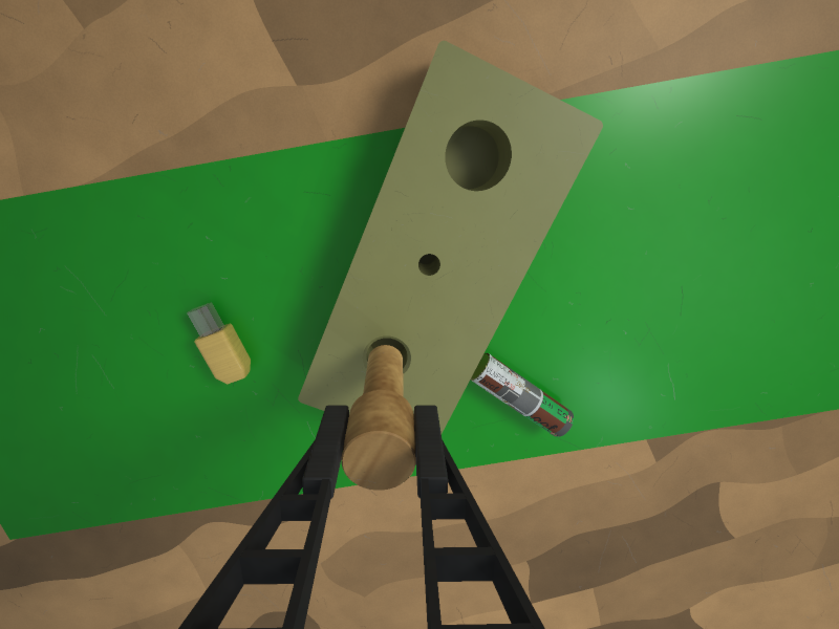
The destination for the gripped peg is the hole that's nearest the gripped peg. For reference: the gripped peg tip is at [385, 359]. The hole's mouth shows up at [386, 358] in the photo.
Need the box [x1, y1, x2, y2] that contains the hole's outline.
[366, 339, 407, 377]

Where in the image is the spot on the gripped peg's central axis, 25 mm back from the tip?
[383, 387]

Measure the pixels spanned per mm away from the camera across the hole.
1.8

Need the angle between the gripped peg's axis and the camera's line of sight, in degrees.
28.4

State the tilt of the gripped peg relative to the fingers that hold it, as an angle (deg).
3.4

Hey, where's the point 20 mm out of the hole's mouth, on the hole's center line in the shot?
[385, 376]

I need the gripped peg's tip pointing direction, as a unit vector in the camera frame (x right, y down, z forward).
[-0.03, -0.37, 0.93]

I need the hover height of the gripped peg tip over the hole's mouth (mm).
9.4

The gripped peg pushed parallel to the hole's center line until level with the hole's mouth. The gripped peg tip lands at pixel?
[386, 351]

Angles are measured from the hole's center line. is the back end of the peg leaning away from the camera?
yes

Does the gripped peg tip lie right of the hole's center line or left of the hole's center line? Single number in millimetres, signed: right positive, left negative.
-0.6

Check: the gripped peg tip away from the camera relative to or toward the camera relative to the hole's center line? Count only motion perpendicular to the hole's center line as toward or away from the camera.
toward

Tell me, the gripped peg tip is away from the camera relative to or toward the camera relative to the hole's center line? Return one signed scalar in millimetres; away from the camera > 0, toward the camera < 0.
-4.0
